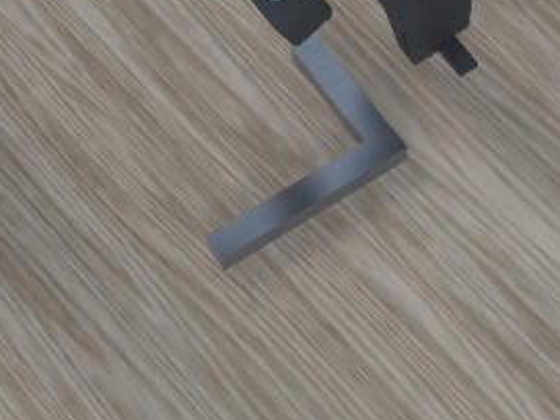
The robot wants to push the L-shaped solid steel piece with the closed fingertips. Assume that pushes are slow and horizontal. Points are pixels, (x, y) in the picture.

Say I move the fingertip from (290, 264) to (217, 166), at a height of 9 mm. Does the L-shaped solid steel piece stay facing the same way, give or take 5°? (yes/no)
no
